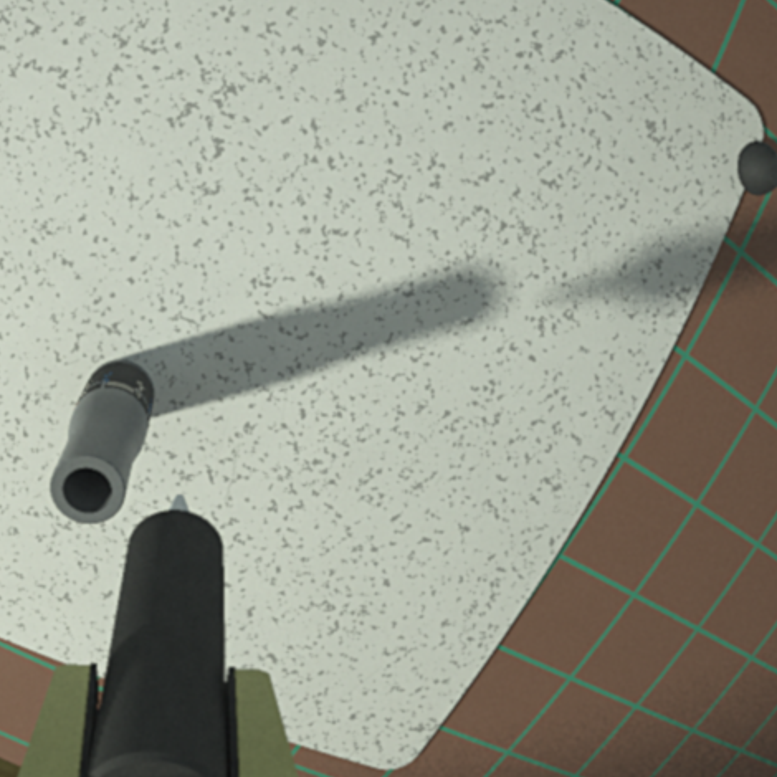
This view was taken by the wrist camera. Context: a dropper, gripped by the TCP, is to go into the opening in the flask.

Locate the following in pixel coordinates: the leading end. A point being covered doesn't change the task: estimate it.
(179, 498)
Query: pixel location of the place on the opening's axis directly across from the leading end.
(86, 493)
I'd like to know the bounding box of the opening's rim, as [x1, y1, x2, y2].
[62, 467, 112, 513]
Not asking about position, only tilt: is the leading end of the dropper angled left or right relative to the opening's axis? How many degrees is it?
1° left
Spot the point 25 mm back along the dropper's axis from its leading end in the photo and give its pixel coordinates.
(175, 553)
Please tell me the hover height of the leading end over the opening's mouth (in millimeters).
1.9
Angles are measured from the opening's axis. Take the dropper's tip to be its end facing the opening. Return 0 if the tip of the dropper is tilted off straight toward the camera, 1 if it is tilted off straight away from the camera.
0
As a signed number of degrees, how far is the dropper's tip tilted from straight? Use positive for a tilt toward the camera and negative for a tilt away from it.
+4°
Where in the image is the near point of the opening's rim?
(91, 467)
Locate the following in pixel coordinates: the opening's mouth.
(87, 490)
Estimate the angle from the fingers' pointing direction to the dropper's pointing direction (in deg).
14
